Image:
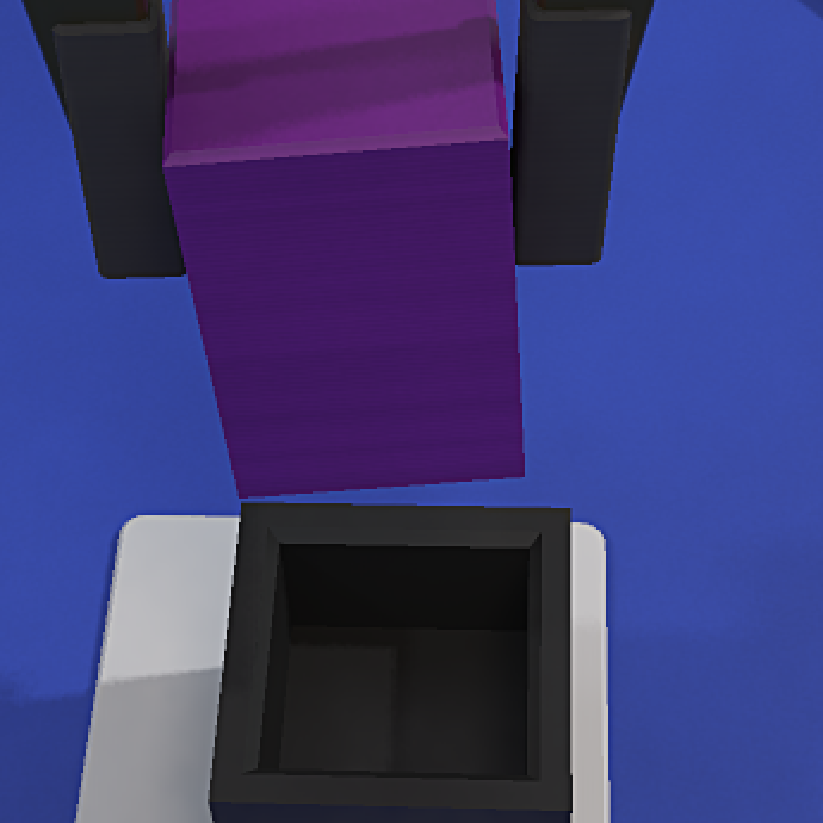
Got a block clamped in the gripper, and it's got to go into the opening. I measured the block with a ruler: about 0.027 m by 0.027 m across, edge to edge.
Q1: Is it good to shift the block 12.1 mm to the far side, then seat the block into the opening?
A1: Not yet. That move goes the wrong way. Tilt the block's top 2° right and 2° to the near side, pivoting on its lower end. Twist it 5° clockwise, as seen from its top. Shift the block 12.1 mm to the near side. Then push it straight in.
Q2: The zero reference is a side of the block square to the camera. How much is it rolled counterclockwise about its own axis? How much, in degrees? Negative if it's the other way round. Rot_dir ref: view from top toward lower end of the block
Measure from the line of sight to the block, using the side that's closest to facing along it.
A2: -4
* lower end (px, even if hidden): (378, 383)
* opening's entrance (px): (397, 648)
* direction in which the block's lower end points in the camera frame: [0.08, 0.62, 0.78]
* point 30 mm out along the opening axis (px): (385, 487)
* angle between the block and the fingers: 6°
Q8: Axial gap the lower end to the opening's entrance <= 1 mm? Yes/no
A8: no
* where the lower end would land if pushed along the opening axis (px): (390, 552)
